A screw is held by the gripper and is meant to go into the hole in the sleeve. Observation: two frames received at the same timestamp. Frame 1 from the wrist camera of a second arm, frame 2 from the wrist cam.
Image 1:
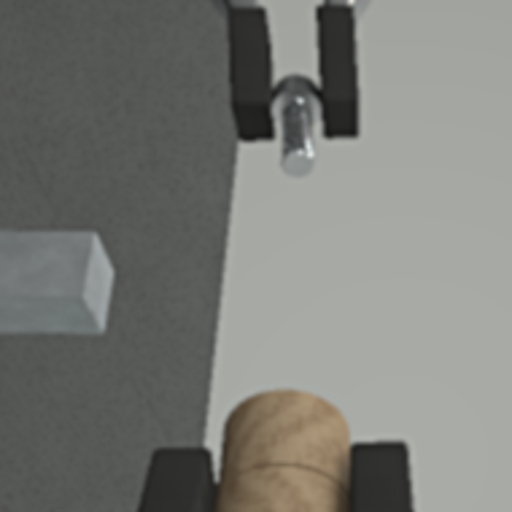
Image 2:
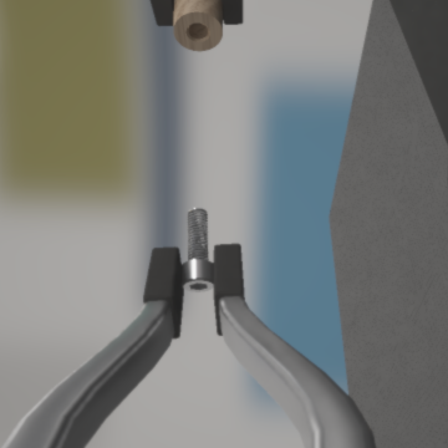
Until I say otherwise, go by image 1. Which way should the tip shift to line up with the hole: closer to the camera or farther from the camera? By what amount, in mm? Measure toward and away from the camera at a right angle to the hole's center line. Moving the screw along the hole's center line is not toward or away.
0.0 mm
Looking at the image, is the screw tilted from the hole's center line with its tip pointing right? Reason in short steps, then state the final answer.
Tip at (297, 164)
20 mm back along its center line: (296, 103)
If it were straight, that would be at (299, 110)
The difference has a component of 3.6 px left
At about 5.18 px/mm, that's 3.6 / 5.18 = 0.7 mm
Its tail end leans asin(0.7 / 20) = 2° that way, so its tip points right
Answer: yes
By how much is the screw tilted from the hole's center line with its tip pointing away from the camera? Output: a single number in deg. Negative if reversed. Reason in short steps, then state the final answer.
Tip at (297, 164)
20 mm back along its center line: (296, 103)
If it were straight, that would be at (299, 110)
The difference has a component of 7.4 px closer to the camera
At about 4.8 px/mm, that's 7.4 / 4.8 = 1.5 mm
Its tail end leans asin(1.5 / 20) = 4° that way, so its tip points farther from the camera
Answer: 4
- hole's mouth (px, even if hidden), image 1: (286, 436)
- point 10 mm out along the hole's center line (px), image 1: (288, 386)
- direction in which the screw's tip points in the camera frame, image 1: [0.07, 0.77, -0.63]
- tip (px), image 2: (197, 212)
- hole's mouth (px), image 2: (198, 32)
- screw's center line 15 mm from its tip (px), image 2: (198, 259)
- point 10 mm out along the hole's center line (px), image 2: (198, 54)
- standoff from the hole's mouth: 69.7 mm
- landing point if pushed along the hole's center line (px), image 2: (198, 32)
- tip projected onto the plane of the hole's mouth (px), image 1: (285, 436)
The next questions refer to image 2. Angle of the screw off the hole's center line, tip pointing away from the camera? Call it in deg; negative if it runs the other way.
5
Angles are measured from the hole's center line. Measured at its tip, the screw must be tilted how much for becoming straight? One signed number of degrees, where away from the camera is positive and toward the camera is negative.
-5°
